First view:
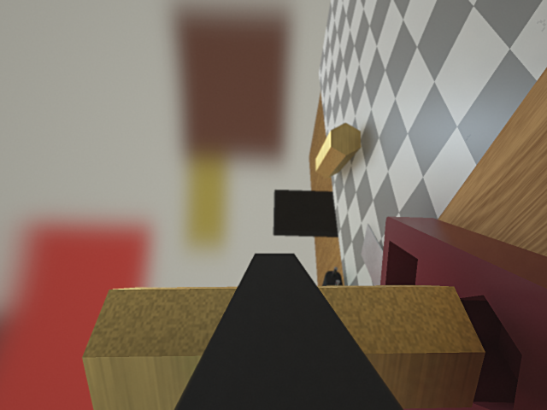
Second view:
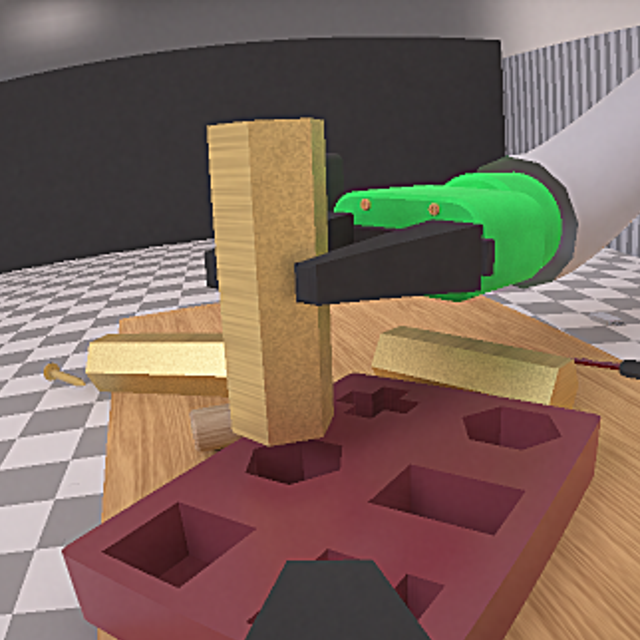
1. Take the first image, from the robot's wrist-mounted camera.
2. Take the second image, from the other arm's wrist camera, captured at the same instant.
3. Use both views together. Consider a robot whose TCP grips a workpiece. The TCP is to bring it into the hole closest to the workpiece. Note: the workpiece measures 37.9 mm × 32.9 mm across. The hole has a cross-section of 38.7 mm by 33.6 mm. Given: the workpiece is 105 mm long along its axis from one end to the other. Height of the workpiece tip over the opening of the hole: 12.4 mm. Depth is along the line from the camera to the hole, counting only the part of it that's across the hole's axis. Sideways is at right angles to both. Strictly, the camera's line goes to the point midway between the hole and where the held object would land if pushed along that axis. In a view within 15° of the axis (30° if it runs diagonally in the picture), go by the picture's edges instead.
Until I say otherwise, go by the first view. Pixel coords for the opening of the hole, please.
[475, 349]

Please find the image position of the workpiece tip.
[444, 338]

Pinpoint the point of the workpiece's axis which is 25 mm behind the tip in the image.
[367, 338]

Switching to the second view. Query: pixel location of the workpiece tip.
[283, 423]

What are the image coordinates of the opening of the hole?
[295, 459]

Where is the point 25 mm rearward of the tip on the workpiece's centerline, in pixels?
[279, 357]

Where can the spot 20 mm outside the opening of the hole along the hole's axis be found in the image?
[290, 408]

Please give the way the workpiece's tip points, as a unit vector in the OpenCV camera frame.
[0.03, 0.89, 0.46]

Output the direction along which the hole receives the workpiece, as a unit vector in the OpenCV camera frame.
[0.07, 0.89, 0.45]

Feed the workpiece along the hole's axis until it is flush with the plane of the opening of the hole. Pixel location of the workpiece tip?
[287, 454]

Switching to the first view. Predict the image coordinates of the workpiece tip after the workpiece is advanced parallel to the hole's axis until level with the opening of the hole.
[481, 339]

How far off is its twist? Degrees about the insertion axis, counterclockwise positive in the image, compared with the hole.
-8

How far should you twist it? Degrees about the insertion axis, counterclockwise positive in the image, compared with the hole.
+8

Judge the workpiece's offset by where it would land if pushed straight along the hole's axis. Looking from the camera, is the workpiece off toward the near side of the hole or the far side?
Near side

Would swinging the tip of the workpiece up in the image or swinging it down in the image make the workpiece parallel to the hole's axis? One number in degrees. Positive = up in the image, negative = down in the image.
-2

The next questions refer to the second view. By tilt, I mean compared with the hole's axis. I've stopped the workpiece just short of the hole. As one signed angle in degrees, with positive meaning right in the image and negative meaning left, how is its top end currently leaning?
2°

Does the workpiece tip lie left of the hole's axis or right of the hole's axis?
left

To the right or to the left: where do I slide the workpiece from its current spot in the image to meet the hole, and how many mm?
To the right, 3 mm
